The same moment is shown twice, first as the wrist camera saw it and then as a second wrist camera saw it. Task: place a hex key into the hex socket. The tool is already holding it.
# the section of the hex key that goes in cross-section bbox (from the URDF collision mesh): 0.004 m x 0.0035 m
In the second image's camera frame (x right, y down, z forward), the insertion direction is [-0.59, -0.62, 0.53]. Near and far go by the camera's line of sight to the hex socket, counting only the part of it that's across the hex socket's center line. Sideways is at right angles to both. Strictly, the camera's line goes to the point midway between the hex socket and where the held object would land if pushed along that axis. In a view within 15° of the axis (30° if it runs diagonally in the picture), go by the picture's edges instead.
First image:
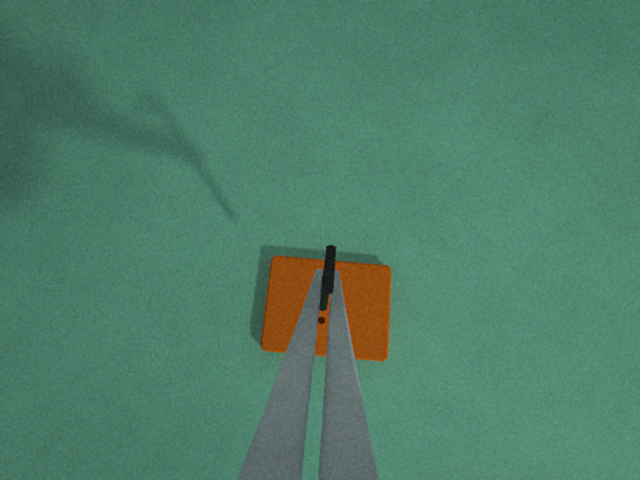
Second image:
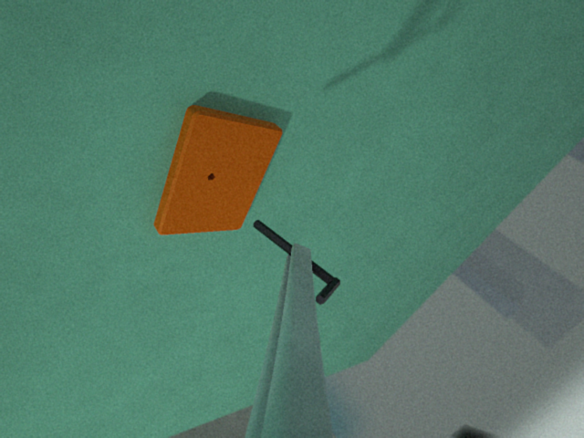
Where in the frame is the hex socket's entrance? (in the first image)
(321, 320)

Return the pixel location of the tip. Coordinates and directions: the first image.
(322, 307)

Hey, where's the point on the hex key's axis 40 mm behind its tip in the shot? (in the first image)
(330, 257)

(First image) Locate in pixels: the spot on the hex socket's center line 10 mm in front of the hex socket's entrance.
(321, 318)

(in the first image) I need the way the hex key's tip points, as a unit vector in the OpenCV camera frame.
[-0.07, 0.58, 0.82]

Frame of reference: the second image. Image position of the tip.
(255, 222)

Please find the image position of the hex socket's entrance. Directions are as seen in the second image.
(211, 176)

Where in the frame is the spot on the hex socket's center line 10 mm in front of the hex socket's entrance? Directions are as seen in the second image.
(221, 188)

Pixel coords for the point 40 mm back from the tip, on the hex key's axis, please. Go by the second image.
(328, 278)

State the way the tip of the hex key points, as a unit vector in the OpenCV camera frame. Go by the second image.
[-0.78, -0.58, 0.24]

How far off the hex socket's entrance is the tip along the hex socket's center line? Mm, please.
37 mm

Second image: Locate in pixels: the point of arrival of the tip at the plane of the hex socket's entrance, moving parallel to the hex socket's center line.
(216, 177)

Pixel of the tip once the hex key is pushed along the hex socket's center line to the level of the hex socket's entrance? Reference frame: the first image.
(321, 314)

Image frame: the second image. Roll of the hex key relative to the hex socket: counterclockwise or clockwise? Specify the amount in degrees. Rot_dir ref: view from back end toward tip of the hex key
Hard to tell from this view: probably between 5° clockwise and 26° counterclockwise. A closer look or another angle would help.

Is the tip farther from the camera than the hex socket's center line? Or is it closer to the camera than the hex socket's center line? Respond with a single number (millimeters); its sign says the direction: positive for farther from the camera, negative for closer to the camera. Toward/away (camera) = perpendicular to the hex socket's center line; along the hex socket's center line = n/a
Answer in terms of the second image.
+2

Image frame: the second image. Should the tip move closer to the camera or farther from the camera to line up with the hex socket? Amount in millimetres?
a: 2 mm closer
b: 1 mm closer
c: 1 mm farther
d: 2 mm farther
a

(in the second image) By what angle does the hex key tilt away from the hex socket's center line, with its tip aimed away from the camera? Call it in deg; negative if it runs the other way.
-17

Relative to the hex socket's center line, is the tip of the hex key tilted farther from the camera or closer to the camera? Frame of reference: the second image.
Closer

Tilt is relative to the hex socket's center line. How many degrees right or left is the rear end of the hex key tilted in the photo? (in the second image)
12° right.

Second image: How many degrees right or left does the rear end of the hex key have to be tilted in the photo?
12° left.

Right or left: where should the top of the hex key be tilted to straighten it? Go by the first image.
left

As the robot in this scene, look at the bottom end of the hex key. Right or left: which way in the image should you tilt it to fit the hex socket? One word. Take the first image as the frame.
right
